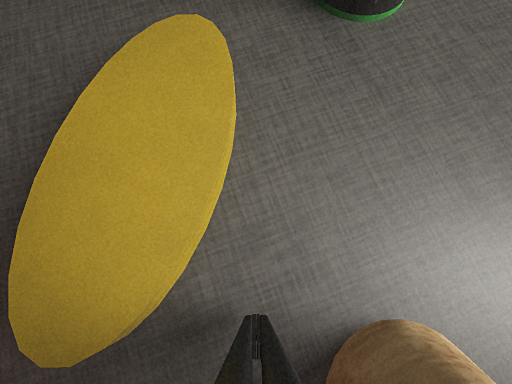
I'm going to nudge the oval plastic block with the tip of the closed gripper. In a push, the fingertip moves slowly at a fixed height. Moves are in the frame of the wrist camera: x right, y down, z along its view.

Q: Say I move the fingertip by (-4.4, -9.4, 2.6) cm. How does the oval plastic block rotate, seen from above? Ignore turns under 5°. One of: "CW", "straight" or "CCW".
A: CCW
